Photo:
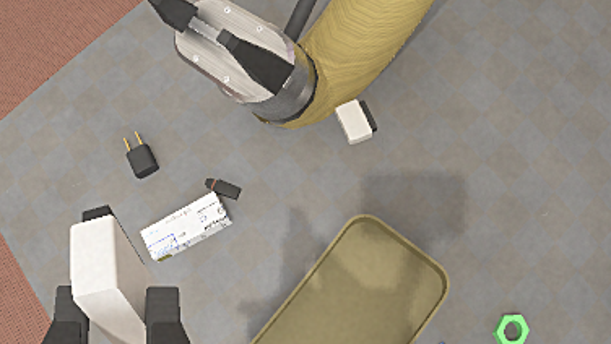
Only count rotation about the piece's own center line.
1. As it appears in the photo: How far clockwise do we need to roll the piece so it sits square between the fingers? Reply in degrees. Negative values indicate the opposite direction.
20
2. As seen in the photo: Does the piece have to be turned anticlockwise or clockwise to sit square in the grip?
Clockwise
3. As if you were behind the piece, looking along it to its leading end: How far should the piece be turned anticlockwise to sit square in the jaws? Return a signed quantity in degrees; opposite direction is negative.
-20
